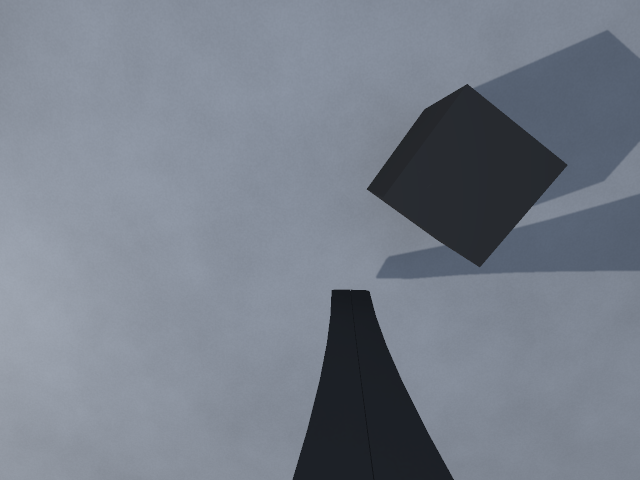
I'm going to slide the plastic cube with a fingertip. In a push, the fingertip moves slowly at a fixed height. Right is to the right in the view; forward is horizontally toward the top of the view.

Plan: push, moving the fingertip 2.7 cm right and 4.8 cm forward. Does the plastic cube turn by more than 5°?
Yes

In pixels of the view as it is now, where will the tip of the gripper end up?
[434, 161]
